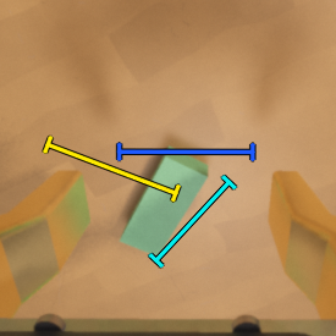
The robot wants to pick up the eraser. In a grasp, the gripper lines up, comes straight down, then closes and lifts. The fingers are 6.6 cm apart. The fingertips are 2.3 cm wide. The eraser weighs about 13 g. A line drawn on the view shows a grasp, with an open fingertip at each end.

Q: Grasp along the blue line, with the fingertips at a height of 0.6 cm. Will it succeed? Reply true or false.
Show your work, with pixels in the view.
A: Open fingertips: (119, 151) and (252, 152)
Way in: clear.
The fingers overlap it by 0.7 cm from their tips.
They only catch its edge, so the first finger pushes it aside.
Answer: false
